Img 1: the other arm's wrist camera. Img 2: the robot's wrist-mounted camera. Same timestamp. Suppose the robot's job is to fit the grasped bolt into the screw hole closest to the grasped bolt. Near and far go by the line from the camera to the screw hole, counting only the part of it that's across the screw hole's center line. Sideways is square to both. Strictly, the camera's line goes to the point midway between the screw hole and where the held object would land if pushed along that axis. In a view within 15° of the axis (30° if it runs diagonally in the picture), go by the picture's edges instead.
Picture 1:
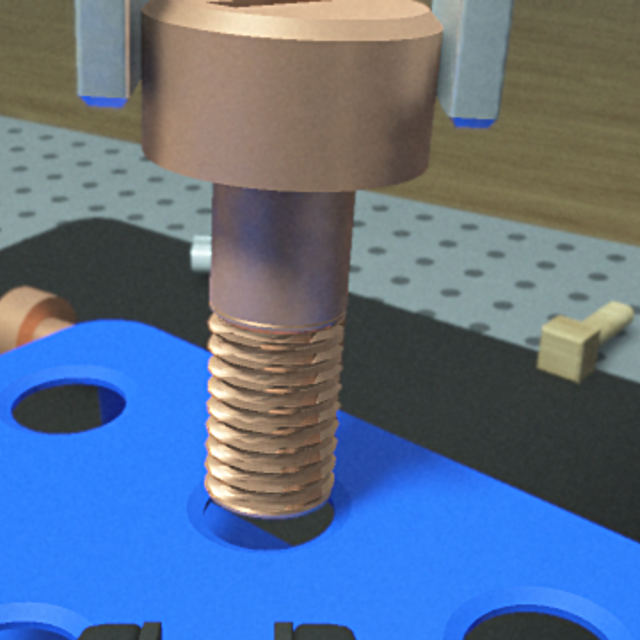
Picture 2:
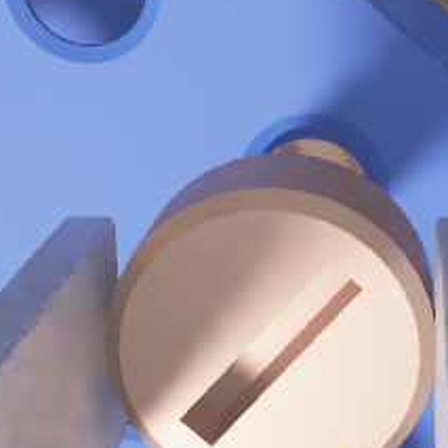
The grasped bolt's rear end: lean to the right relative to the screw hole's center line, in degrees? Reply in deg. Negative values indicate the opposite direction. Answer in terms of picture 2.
1
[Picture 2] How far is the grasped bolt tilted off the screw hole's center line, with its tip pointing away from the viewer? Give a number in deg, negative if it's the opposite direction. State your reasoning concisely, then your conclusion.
If it were straight, the grasped bolt would be seen about 21° from end-on
It's seen about 15° from end-on
Its rear end leans 21 - 15 = 6° toward the viewer, so its tip points away from the viewer
Answer: 6
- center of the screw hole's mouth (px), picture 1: (269, 504)
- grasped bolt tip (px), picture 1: (268, 489)
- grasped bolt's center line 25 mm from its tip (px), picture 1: (278, 295)
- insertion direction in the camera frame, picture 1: [0.00, 0.83, 0.55]
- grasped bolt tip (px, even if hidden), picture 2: (311, 194)
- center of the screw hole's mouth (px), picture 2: (313, 187)
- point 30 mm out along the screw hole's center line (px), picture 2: (280, 278)
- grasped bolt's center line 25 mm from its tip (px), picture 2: (296, 252)
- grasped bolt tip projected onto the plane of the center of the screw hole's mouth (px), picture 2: (313, 188)
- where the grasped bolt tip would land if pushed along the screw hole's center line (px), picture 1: (269, 505)
